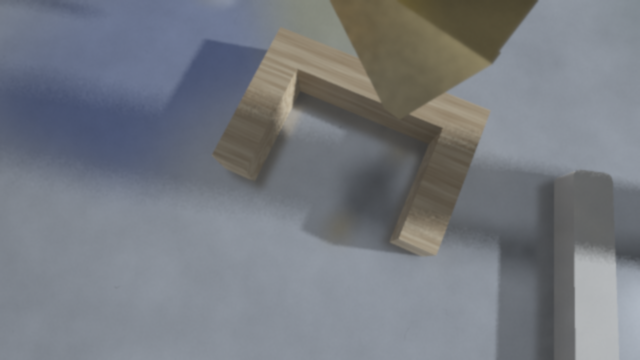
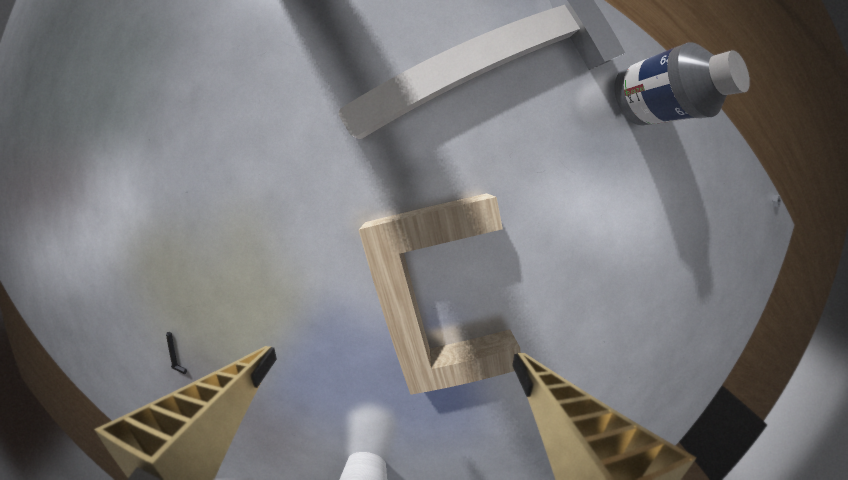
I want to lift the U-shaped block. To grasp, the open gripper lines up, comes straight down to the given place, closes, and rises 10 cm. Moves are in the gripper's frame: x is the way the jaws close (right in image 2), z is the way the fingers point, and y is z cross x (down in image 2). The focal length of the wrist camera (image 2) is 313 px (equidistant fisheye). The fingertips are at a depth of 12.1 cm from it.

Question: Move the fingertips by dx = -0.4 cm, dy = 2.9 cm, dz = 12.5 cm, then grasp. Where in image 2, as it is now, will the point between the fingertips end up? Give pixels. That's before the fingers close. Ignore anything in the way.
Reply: [399, 302]

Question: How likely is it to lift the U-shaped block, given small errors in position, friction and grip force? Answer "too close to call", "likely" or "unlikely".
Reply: likely

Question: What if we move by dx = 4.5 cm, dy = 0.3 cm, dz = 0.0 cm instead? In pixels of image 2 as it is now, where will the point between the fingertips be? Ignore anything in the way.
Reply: [499, 366]

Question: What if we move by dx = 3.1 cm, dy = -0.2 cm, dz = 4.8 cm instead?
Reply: [454, 308]

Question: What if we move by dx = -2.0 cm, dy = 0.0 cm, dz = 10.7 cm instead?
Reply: [374, 276]

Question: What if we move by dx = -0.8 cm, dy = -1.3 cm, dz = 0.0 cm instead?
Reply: [371, 335]

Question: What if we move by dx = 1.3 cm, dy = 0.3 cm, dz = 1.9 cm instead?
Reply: [421, 343]

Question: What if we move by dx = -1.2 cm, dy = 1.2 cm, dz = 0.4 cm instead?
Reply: [366, 378]

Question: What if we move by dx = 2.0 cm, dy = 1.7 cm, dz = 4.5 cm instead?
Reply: [433, 341]

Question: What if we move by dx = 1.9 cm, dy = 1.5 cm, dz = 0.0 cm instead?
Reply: [437, 389]
